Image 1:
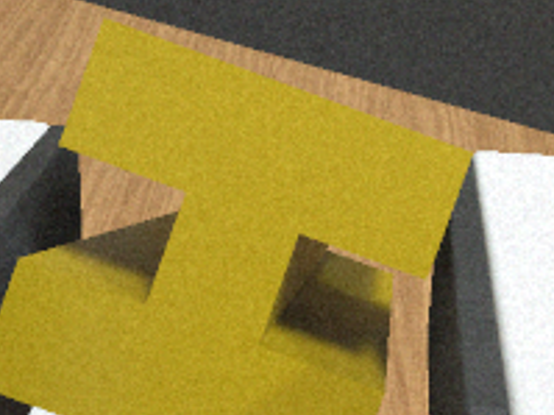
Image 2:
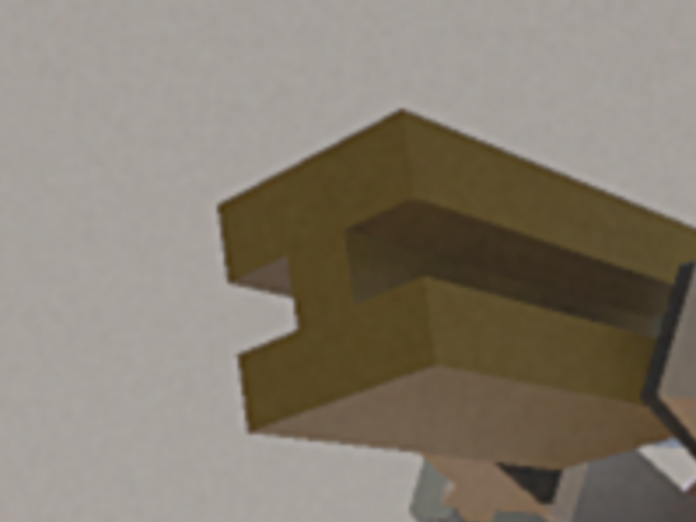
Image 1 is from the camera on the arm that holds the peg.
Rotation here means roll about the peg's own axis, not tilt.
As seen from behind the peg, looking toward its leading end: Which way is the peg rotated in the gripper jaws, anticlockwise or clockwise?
clockwise

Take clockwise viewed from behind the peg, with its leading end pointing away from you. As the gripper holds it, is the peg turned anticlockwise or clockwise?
clockwise

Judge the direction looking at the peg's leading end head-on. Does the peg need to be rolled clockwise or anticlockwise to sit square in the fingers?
clockwise
